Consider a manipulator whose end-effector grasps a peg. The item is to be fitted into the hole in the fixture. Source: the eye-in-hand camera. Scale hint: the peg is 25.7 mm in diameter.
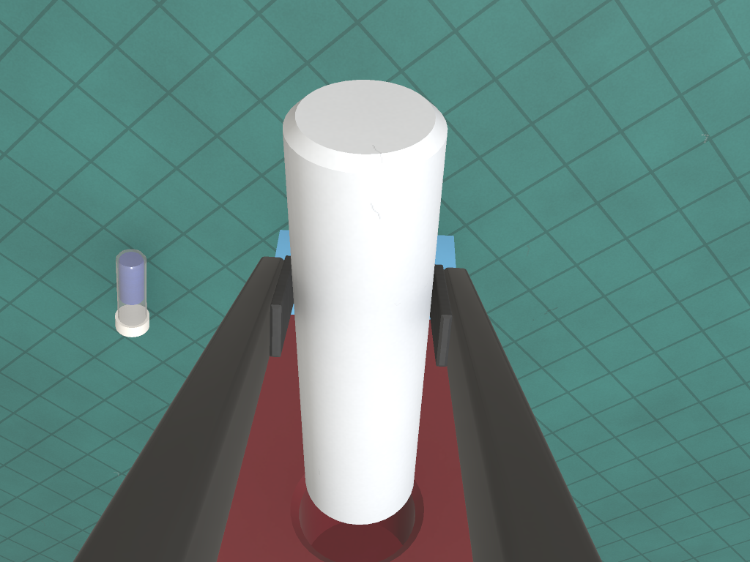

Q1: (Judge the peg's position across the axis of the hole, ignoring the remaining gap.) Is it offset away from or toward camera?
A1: Away
